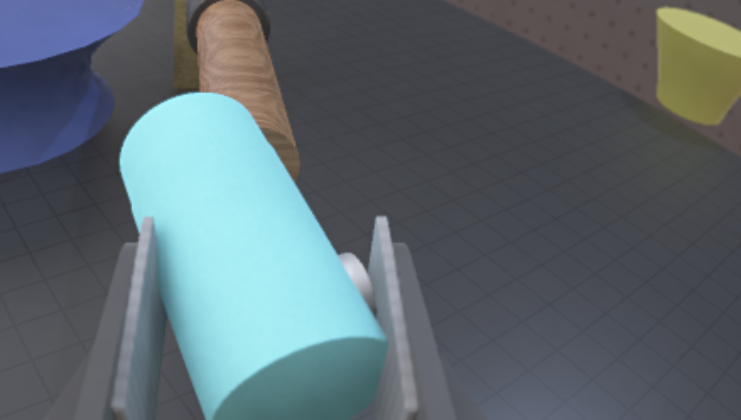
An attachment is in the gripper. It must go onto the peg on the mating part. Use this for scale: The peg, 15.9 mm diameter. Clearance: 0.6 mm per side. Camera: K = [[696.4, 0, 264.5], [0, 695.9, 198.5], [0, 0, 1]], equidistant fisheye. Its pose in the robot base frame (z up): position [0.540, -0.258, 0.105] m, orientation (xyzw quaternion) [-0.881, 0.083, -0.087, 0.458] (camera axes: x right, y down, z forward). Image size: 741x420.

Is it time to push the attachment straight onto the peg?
No. Tilt the attachment's back end 14° left and 10° closer to the camera, pivoting on its leading end. Move the attachment 10 mm right and 8 mm farther from the camera. Then push it straight on.
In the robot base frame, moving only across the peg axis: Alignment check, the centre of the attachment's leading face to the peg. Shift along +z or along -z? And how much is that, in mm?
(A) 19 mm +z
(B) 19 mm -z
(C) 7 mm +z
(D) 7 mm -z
D
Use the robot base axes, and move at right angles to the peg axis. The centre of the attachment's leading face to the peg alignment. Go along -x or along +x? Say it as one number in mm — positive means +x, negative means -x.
+11
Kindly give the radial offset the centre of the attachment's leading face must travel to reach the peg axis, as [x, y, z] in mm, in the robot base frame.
[10.7, -1.3, -6.8]
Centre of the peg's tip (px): (252, 168)
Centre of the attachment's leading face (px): (189, 151)
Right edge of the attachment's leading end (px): (256, 133)
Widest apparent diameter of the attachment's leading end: 143 px
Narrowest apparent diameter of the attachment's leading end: 106 px
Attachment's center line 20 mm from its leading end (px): (231, 242)
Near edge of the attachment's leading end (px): (184, 93)
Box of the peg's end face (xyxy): [205, 127, 299, 206]
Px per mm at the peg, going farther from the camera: 5.0
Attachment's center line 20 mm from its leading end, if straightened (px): (192, 231)
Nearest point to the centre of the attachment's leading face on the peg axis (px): (256, 189)
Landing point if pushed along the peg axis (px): (189, 131)
